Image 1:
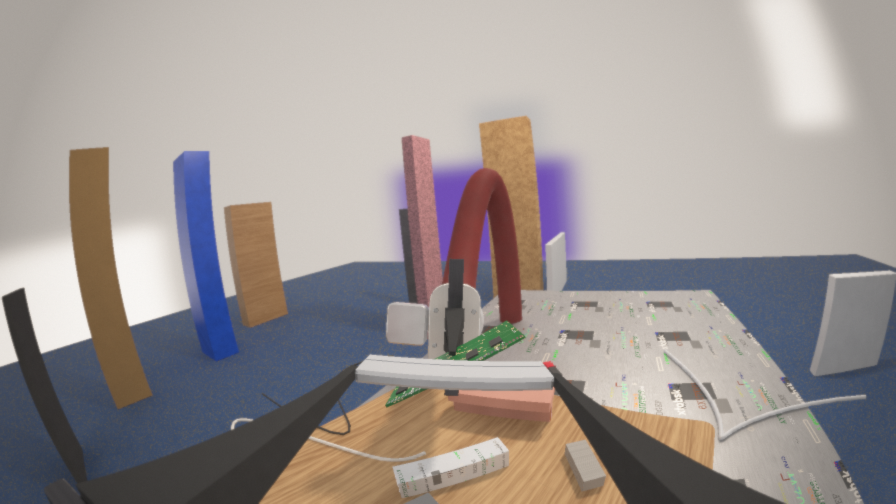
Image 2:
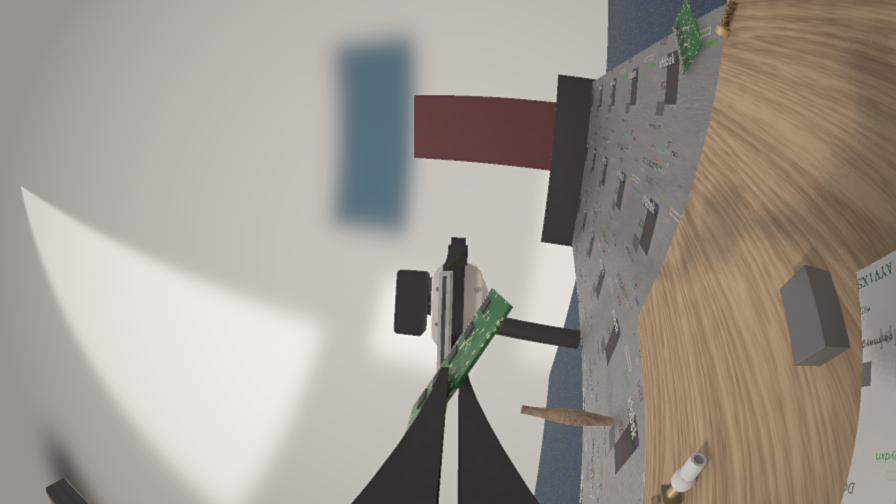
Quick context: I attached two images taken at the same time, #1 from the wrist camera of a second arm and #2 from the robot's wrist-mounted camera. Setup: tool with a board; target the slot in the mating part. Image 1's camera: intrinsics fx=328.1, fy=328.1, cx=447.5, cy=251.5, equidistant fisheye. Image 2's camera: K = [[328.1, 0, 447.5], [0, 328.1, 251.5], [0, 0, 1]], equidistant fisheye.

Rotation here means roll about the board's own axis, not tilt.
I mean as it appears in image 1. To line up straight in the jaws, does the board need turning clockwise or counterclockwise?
clockwise
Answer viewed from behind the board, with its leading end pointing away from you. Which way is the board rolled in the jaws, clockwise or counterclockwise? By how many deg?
clockwise, 30 degrees
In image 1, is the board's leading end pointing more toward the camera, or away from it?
toward
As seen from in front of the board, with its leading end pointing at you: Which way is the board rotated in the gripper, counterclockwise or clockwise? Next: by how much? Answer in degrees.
counterclockwise, 30 degrees
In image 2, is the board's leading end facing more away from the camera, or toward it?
away
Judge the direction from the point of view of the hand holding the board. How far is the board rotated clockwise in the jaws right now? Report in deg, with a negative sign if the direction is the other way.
30
